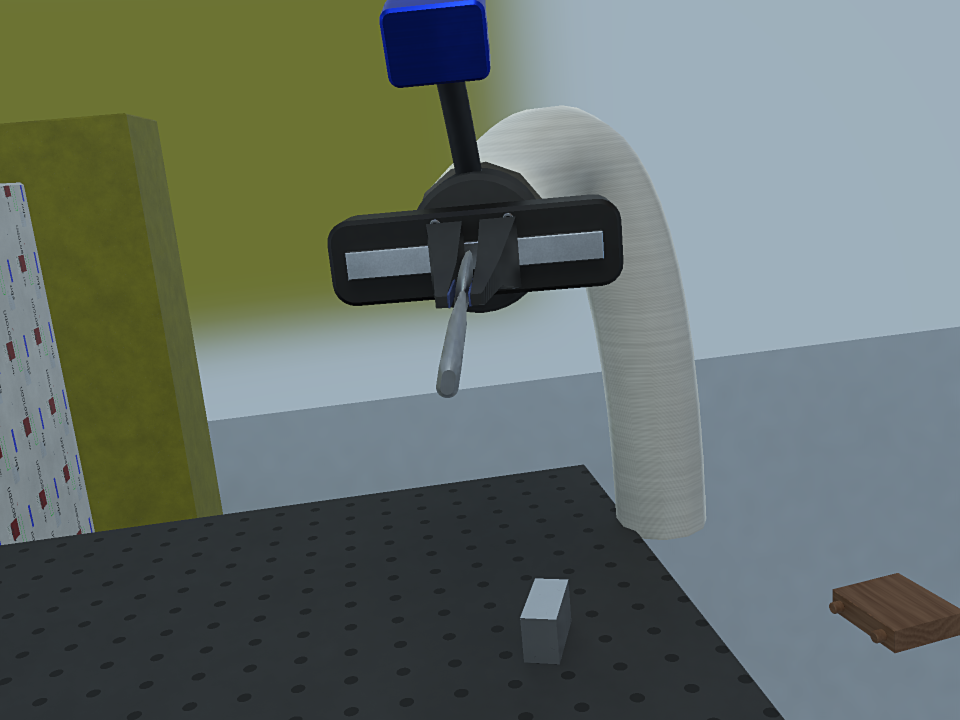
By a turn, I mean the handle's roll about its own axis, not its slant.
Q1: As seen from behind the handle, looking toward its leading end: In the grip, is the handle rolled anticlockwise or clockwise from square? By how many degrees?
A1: 13.7° anticlockwise
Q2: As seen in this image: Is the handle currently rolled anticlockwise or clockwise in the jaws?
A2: clockwise
